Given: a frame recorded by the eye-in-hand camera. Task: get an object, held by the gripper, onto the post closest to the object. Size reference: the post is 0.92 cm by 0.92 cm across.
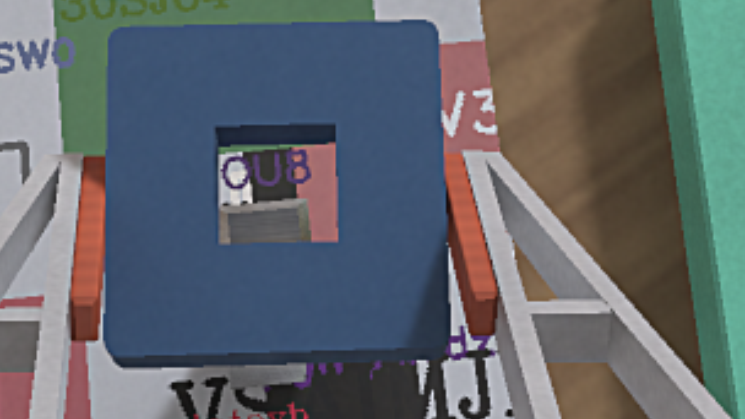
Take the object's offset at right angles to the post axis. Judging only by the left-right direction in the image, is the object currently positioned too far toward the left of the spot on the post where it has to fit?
No
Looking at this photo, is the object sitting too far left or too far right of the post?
It's sitting too far right.
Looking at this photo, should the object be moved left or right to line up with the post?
It should be moved left.
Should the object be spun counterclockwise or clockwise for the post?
Counterclockwise
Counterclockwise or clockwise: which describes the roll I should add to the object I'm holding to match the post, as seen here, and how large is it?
Counterclockwise, 5°.
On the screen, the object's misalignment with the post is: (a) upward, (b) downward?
(a) upward
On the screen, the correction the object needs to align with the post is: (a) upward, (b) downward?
(b) downward
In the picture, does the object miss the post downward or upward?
It misses upward in the picture.
